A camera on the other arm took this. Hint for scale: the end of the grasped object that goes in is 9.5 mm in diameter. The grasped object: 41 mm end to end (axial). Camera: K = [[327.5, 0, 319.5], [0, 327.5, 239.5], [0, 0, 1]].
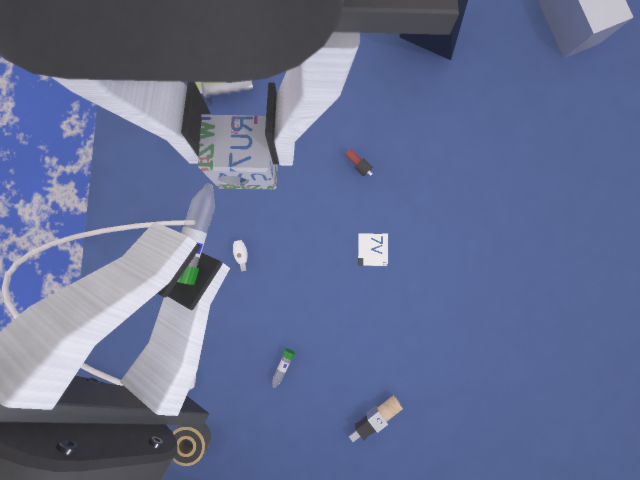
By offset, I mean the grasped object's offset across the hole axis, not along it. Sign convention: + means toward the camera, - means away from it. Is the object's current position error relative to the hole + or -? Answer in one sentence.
The error is -.
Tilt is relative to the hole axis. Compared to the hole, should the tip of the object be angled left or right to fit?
Left.
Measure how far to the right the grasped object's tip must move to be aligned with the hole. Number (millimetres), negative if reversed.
9.2
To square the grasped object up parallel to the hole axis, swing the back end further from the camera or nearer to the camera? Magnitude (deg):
nearer, 4.4°
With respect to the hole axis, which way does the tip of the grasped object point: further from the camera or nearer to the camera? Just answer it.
nearer
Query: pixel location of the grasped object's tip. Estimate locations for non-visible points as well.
[209, 184]
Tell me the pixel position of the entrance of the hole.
[233, 181]
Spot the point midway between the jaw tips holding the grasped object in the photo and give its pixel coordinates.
[194, 246]
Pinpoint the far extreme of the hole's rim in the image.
[232, 185]
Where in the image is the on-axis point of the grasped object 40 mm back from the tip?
[180, 277]
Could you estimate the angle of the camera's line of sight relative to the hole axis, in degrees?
72.4°
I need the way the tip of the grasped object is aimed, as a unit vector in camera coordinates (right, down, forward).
[0.25, -0.96, 0.14]
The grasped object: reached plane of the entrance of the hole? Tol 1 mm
yes
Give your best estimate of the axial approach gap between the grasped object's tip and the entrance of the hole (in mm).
0.4 mm
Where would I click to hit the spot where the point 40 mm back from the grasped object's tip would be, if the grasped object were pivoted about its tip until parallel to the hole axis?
[203, 280]
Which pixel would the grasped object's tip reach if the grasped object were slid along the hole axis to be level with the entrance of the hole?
[209, 183]
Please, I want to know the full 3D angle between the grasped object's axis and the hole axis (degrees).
13.6°
